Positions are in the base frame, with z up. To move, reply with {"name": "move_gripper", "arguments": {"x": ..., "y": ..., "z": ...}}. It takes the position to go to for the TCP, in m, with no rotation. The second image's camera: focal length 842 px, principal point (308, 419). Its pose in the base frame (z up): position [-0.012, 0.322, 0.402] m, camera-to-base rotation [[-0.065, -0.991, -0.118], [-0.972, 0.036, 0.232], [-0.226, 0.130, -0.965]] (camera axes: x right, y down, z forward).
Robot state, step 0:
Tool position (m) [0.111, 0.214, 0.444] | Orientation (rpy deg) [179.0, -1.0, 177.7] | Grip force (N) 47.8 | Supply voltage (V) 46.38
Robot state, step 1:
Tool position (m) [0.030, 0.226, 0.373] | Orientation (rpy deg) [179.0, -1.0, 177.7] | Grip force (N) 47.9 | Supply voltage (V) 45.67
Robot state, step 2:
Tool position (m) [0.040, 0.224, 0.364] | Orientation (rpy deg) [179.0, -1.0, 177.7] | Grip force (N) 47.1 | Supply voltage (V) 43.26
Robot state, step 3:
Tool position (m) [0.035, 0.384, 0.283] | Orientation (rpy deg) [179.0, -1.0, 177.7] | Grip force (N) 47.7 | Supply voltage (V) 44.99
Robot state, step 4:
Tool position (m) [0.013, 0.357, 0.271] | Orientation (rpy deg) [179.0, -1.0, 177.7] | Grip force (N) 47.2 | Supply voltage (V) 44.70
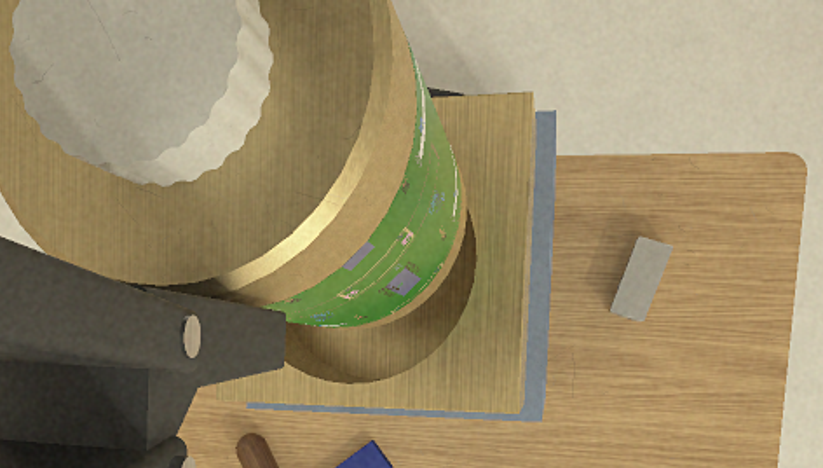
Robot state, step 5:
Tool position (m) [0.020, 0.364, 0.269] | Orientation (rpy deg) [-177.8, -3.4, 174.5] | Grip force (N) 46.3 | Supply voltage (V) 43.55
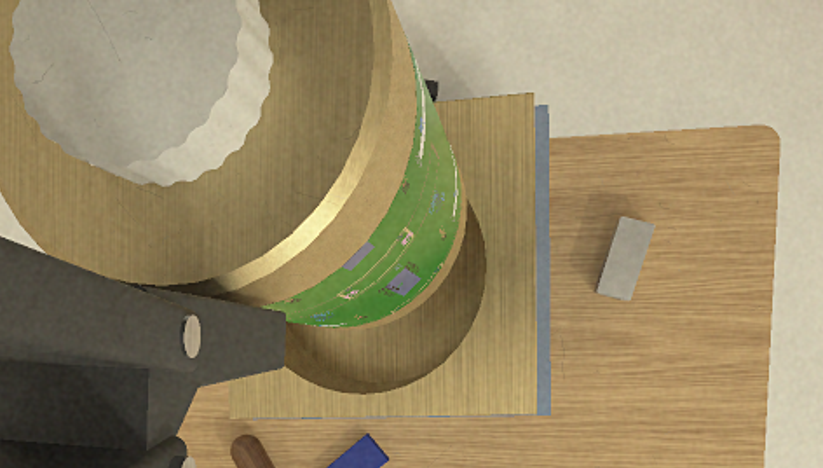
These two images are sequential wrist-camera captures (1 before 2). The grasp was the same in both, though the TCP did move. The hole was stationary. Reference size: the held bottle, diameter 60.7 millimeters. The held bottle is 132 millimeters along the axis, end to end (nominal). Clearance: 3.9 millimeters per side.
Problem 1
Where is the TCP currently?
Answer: [0.020, 0.364, 0.269]

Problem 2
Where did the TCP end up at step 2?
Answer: [0.040, 0.224, 0.364]

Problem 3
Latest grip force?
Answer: 46.3 N
